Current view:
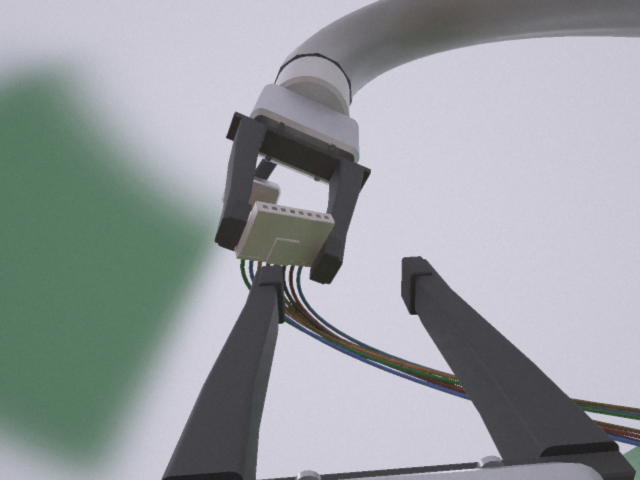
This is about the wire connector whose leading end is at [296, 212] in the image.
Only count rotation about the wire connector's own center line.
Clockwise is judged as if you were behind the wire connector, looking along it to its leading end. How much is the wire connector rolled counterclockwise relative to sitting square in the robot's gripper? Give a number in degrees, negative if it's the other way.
-21
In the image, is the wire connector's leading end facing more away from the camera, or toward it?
toward
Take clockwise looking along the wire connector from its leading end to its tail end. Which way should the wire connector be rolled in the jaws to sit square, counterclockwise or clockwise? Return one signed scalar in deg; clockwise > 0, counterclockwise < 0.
+21
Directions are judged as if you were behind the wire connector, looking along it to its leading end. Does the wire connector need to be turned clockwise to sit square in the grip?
no
